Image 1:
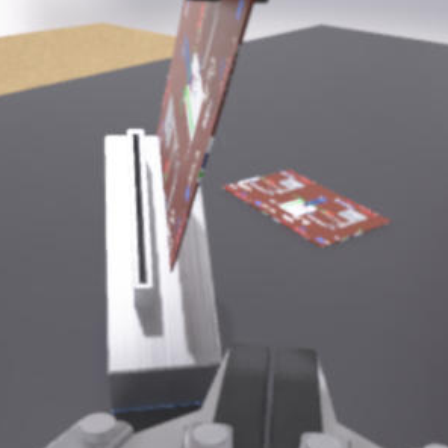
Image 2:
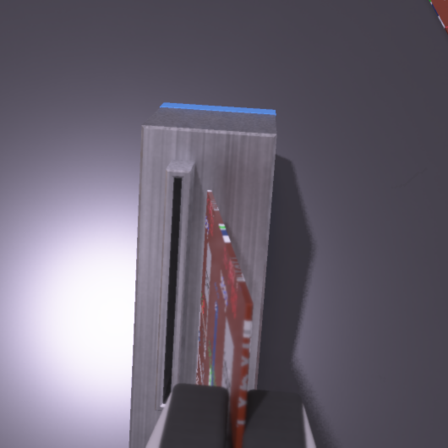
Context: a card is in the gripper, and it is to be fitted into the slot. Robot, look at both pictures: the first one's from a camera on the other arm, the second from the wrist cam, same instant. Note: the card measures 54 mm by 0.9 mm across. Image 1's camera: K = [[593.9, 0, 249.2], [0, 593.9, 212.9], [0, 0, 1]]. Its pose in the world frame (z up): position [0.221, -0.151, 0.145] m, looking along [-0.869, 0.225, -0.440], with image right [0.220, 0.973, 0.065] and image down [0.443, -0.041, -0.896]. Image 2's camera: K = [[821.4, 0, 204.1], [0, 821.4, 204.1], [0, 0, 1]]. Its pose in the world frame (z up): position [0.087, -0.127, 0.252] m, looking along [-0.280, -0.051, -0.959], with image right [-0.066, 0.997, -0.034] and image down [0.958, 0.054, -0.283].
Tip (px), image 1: (164, 197)
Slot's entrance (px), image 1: (139, 202)
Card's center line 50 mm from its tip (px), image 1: (196, 63)
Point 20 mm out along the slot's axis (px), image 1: (139, 160)
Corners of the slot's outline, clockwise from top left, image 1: (132, 134), (138, 134), (146, 281), (139, 281)
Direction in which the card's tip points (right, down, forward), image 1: [-0.26, 0.61, 0.75]
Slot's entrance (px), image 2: (171, 295)
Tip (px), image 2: (202, 309)
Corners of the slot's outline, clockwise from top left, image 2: (173, 180), (181, 180), (170, 403), (162, 402)
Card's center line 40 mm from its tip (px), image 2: (212, 376)
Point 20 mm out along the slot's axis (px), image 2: (160, 328)
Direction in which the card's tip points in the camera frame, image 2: [-0.05, -0.17, 0.98]
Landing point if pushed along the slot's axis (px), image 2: (203, 303)
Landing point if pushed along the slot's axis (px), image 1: (163, 204)
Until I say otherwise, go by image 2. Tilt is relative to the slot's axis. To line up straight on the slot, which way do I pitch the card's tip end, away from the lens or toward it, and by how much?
Toward the lens, 5°
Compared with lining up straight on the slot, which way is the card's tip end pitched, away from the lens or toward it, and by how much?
Away from the lens, 5°
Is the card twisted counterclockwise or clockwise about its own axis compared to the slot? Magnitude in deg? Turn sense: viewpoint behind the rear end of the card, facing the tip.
0 deg
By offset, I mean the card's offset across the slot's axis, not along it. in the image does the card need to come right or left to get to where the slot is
left
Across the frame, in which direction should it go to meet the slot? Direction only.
left
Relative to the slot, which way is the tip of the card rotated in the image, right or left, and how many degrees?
Left, 6 degrees
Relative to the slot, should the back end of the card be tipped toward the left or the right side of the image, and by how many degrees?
Toward the left side, 6 degrees
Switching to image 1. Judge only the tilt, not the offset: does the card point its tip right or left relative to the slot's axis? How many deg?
Left, 6 deg
